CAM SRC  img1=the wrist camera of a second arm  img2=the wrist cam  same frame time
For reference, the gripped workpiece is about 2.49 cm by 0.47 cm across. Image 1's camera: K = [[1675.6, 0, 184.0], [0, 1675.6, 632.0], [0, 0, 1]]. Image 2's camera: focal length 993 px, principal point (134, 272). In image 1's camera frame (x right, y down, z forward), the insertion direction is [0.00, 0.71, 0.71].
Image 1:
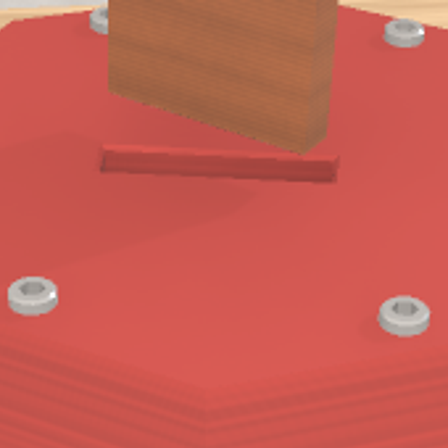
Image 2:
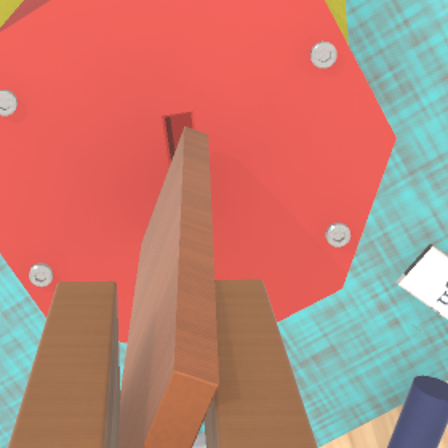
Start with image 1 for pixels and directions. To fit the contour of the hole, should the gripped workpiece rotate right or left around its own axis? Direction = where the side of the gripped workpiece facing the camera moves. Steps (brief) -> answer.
Across its tip, its midline runs from (120, 85) to (315, 147)
Matched to the hole, that would run from (100, 108) to (330, 123)
So it's rolled about 28° left
So: right
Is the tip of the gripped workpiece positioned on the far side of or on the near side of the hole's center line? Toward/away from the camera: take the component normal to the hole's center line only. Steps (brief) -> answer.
Image 1: tip at (215, 115), hole at (216, 163)
Image 2: tip at (174, 189), hole at (186, 178)
Let g be the gap along the axis, d the offset away from image 1's camera, and s the offset to the right in image 1
s ≈ -0.3 mm
In image 1 it looks 4.9 mm out along the axis: 0.87 g + 0.49 d = 4.9
In image 2 it looks -2.6 mm across the axis (right is positive): -0.99 d - 0.13 s = -2.6
Solving: g = 4.1 mm, d = 2.7 mm
So: far side
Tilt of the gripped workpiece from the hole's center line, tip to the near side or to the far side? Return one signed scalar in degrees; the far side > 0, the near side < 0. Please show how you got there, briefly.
If it were straight, the gripped workpiece would be seen about 62° from end-on
It's seen about 64° from end-on
Its back end leans 64 - 62 = 2° to the far side, so its tip points to the near side
So: -2
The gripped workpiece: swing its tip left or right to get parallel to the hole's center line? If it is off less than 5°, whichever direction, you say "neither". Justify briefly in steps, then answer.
Tip at (215, 115)
10 mm back along its center line: (218, 25)
If it were straight, that would be at (216, 26)
The difference has a component of 2.1 px right
At about 9.61 px/mm, that's 2.1 / 9.61 = 0.2 mm
Its back end leans asin(0.2 / 10) = 1° that way, so its tip points left
So: neither
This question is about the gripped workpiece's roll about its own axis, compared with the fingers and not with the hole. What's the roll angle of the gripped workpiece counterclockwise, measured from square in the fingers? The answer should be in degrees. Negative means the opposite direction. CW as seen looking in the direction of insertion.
-20
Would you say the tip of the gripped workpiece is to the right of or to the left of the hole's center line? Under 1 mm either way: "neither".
neither
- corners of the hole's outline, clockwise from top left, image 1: (104, 146), (333, 157), (332, 180), (98, 169)
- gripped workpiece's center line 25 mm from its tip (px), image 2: (171, 235)
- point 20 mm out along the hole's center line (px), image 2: (189, 214)
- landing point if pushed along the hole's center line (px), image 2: (173, 182)
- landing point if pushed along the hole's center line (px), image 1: (214, 151)
